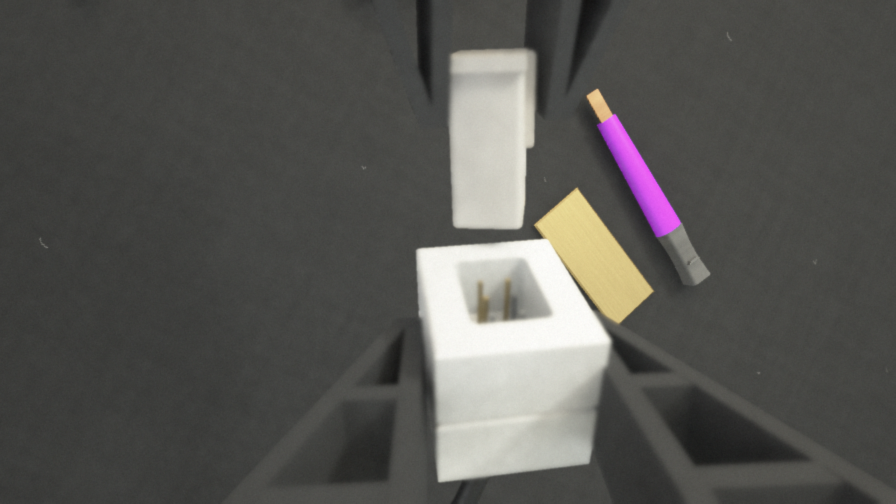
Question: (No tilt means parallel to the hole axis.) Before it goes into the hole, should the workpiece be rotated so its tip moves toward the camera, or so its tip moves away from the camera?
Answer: It should be rotated so its tip moves away from the camera.
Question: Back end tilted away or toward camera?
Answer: away
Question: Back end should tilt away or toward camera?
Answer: toward
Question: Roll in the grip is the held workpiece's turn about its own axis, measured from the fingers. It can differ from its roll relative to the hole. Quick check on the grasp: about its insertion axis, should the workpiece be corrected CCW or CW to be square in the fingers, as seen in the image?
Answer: CCW
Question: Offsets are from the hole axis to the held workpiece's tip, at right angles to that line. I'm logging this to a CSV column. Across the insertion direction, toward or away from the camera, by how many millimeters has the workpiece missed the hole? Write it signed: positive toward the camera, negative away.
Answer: -18.9
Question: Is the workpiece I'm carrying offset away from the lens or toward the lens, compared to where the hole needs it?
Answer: It's offset away from the lens.
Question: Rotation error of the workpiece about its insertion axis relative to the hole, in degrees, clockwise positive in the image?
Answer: +16.8
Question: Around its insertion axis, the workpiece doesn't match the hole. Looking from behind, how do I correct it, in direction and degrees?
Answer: Counter-clockwise by 16.8°
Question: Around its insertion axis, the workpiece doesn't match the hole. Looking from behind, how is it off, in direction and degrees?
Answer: Clockwise by 16.8°
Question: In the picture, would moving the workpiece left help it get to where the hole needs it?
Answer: No
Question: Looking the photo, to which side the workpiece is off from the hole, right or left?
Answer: Left
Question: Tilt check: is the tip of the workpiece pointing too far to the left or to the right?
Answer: right
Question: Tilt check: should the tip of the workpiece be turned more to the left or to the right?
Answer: left
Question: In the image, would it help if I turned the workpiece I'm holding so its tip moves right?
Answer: No
